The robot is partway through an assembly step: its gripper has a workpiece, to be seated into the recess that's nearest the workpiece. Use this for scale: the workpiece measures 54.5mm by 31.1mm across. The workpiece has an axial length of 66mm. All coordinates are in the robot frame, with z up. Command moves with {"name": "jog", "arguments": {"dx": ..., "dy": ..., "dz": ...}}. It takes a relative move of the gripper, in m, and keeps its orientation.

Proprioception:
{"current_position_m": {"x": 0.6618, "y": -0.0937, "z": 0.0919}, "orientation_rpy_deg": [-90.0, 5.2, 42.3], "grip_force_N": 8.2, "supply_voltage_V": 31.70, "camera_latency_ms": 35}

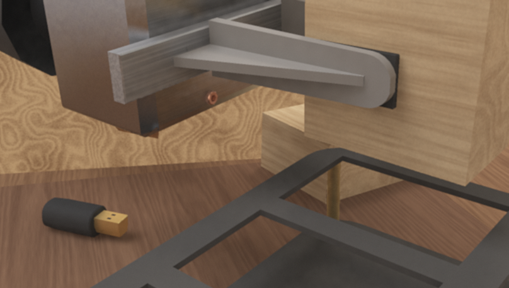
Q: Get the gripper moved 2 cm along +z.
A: {"name": "jog", "arguments": {"dx": 0.0000, "dy": 0.0000, "dz": 0.0200}}
